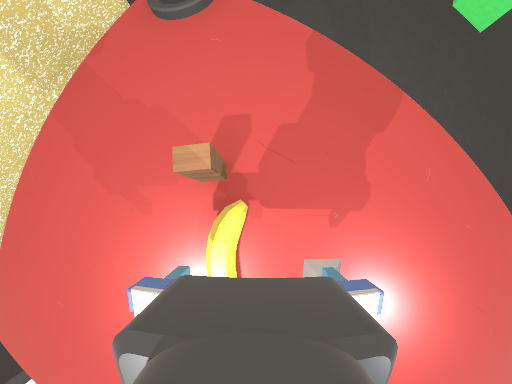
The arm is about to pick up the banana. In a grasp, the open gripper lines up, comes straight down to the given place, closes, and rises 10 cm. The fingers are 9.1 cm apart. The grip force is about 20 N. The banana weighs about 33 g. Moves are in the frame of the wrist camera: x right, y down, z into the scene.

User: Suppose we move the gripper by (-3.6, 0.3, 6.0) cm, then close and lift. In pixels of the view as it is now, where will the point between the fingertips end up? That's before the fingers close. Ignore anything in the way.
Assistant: (217, 256)

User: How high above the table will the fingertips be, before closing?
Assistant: 0.6 cm

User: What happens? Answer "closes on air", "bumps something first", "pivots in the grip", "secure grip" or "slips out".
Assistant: secure grip

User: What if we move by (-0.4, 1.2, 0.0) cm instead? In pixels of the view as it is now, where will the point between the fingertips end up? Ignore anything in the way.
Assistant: (250, 293)

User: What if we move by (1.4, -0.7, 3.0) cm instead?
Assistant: (273, 255)
